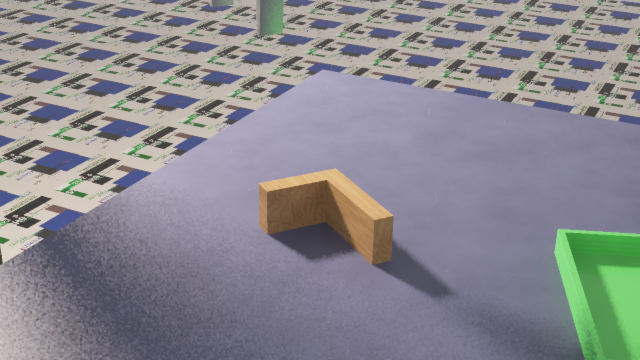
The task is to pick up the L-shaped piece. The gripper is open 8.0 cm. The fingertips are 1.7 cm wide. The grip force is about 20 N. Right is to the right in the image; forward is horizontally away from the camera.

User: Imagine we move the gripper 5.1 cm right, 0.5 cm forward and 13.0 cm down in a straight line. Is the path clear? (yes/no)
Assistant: no
